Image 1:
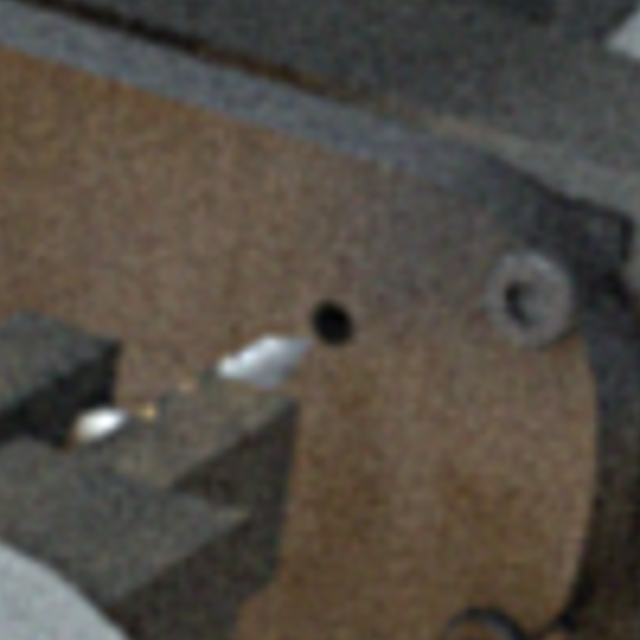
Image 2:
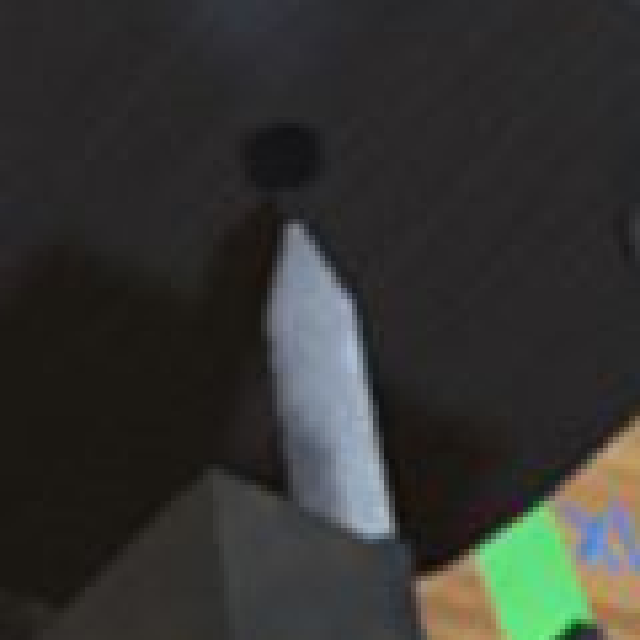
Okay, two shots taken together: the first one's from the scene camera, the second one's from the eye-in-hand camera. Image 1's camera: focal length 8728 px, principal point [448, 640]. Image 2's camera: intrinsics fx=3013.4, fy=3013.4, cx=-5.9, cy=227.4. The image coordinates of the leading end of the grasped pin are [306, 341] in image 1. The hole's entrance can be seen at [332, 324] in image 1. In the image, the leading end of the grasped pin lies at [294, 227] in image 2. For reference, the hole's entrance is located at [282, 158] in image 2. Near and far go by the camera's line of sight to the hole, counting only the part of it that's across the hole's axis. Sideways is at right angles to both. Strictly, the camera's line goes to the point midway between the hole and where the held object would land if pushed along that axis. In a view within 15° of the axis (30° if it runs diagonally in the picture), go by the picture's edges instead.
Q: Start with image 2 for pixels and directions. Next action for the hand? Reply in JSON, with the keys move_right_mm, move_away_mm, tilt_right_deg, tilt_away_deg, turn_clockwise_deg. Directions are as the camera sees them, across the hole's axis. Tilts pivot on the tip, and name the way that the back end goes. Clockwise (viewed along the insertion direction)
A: {"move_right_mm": 0.0, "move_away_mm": 0.0, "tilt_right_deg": 0, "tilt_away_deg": 0, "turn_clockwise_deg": 0}
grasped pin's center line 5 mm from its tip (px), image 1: [270, 363]
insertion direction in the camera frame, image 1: [0.46, -0.32, 0.83]
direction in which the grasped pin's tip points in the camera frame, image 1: [0.46, -0.32, 0.83]
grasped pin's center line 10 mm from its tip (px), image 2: [329, 438]
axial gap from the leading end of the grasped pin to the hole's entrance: 3.6 mm
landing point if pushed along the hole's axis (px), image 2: [282, 158]
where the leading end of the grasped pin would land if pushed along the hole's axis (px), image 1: [332, 325]
